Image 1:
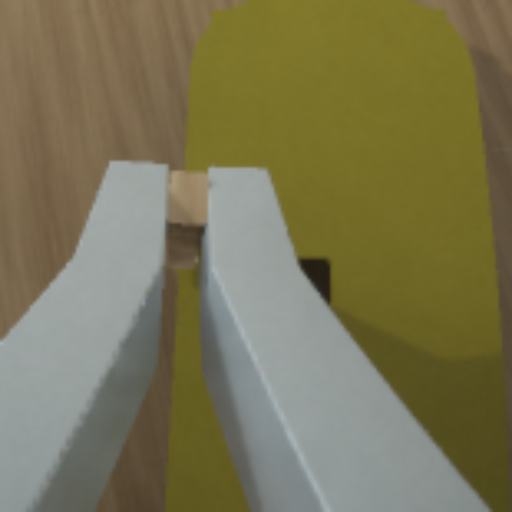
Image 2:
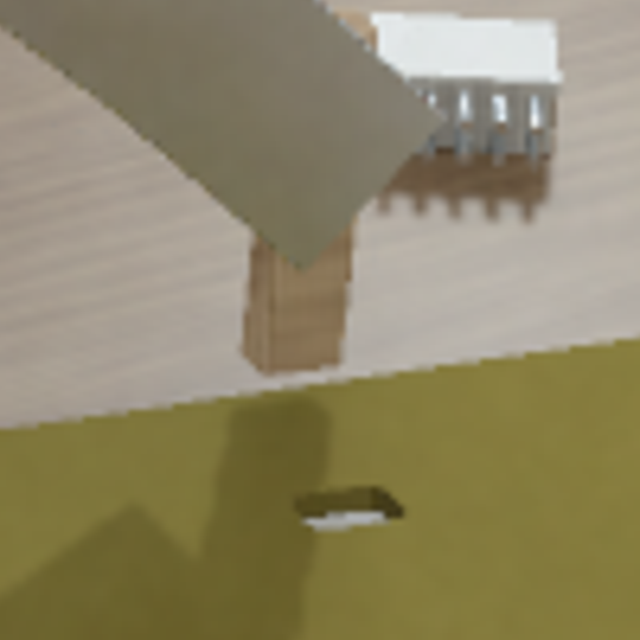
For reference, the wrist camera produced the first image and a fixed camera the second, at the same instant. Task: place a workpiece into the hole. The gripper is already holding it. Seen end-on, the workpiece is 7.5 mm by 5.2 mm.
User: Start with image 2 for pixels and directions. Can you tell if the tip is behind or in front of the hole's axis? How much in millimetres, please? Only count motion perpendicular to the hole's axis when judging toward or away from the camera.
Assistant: behind, 21 mm
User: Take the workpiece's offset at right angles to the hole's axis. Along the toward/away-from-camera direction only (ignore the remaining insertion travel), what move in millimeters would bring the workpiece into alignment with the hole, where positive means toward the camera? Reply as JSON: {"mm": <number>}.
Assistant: {"mm": 21}
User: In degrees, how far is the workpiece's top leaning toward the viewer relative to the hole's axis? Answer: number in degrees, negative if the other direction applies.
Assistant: +1.9
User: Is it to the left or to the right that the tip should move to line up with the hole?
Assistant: right
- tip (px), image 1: [181, 247]
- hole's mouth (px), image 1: [313, 281]
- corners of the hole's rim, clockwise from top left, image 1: [294, 257], [331, 257], [332, 305], [293, 305]
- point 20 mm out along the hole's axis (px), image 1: [329, 257]
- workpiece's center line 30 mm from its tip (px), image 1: [188, 199]
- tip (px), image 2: [290, 358]
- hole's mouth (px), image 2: [347, 507]
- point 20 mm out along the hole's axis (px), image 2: [366, 282]
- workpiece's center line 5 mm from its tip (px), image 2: [296, 305]
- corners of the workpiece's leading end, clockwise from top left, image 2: [237, 349], [317, 339], [344, 366], [263, 377]
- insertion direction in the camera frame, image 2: [-0.03, 0.90, 0.44]
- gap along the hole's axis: 3 mm
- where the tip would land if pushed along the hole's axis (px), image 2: [288, 389]
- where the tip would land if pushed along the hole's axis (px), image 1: [181, 250]
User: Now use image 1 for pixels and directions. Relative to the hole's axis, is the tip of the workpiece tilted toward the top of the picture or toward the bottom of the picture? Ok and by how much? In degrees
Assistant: down, 0.4°
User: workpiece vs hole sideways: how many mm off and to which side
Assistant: 21 mm, left
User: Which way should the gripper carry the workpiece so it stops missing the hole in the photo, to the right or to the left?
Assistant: It should carry it to the right.
